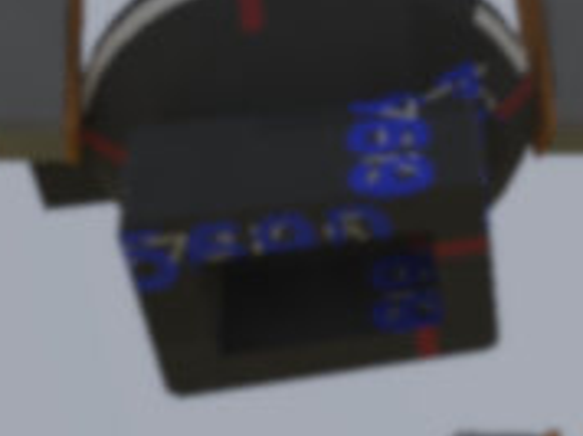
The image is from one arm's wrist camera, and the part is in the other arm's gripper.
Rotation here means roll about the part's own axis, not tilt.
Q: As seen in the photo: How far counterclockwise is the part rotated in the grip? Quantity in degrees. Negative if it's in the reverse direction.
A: 11
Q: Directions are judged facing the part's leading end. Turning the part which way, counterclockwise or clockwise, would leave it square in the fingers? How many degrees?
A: clockwise, 11 degrees
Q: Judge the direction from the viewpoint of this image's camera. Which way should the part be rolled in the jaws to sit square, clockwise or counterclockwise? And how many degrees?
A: clockwise, 11 degrees
